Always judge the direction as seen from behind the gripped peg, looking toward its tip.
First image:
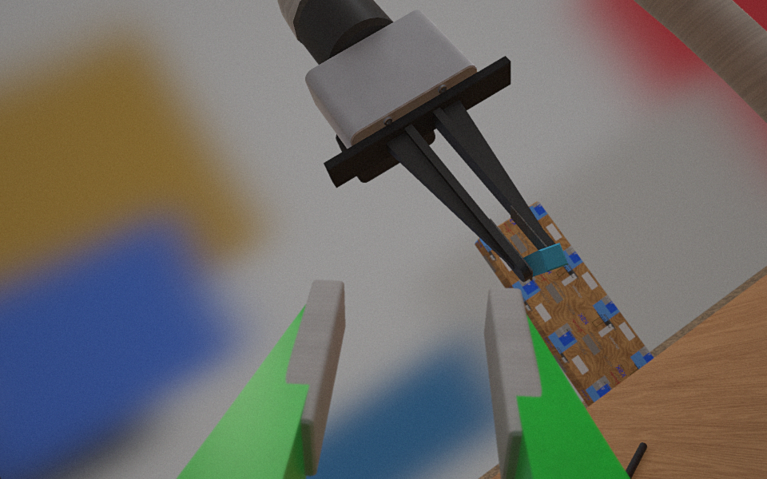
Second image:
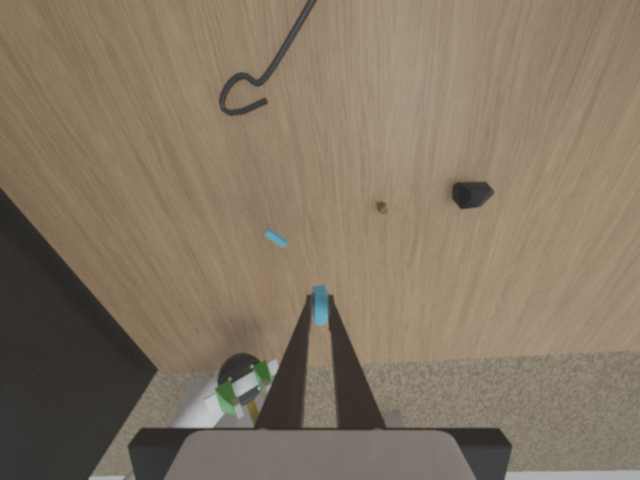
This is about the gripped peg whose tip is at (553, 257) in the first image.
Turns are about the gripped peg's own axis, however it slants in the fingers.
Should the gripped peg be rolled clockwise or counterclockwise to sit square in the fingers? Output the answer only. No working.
clockwise

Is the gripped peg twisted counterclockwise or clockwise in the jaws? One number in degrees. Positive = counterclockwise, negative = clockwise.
12

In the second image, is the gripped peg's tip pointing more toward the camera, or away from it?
away
